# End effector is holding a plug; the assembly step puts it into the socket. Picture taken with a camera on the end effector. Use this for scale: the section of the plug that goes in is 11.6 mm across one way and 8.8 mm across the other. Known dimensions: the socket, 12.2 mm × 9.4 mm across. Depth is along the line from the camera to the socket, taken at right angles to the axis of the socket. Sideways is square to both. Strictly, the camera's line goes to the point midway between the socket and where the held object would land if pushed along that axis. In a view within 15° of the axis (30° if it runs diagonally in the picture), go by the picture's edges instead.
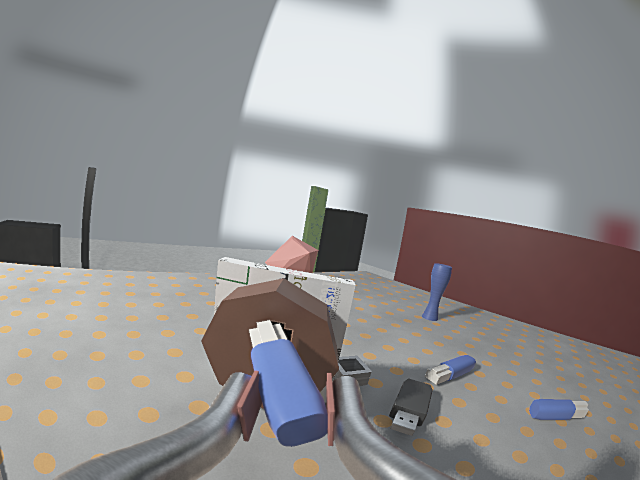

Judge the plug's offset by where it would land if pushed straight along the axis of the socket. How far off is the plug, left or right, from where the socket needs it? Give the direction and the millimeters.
3.8 mm left
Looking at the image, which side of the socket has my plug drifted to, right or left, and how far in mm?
Left, 3.8 mm
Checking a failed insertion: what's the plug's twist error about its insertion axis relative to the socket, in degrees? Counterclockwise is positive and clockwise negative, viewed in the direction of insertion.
15°
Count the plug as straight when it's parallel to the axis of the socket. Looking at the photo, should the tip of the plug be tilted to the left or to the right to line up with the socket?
To the right.
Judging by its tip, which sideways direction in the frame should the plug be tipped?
Right
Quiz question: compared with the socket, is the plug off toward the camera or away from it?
Toward it
